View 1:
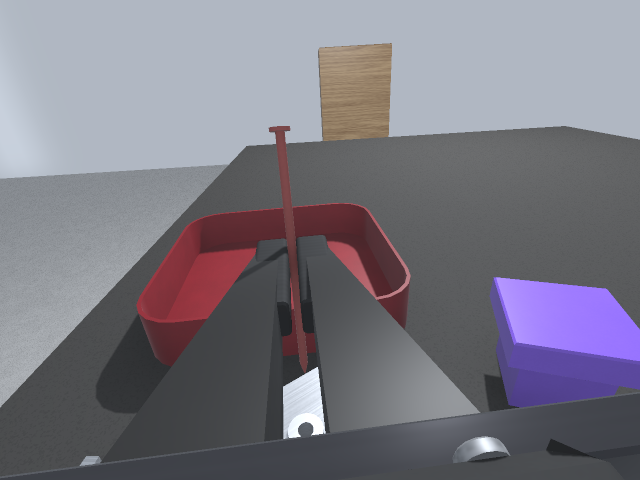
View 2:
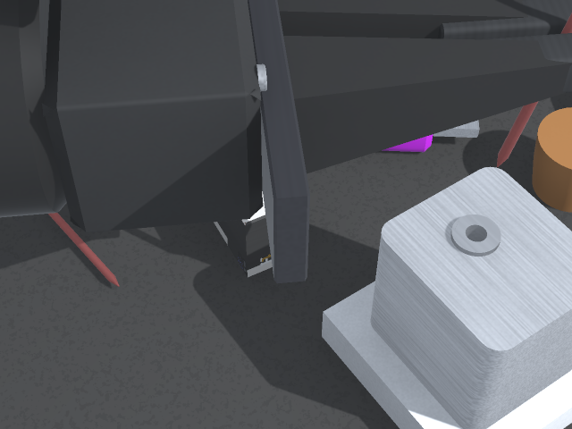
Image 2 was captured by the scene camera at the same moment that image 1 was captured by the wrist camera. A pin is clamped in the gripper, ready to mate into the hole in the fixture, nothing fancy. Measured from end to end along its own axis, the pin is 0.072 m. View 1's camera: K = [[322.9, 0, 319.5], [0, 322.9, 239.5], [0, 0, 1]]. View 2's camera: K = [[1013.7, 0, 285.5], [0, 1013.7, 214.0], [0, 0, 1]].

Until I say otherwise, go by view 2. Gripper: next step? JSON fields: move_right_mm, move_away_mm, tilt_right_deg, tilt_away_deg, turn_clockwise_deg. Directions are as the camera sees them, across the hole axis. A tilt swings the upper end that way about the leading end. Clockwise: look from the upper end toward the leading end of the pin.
{"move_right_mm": -1.1, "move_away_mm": 1.4, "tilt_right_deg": -11, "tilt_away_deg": -5, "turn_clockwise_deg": 0}
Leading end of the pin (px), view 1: (304, 372)
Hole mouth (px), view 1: (305, 429)
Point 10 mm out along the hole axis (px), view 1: (303, 410)
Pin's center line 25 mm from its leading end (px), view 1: (297, 298)
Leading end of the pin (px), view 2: (497, 166)
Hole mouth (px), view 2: (476, 233)
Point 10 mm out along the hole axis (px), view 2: (482, 207)
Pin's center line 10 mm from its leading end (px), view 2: (513, 135)
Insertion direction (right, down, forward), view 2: [0.00, 0.64, 0.77]
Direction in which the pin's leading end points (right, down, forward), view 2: [-0.20, 0.64, 0.74]
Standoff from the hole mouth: 26.7 mm
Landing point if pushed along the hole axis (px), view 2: (479, 238)
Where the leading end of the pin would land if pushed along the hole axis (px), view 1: (310, 427)
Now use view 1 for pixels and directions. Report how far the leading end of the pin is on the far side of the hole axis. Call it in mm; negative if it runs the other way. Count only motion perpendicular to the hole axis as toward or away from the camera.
0.4
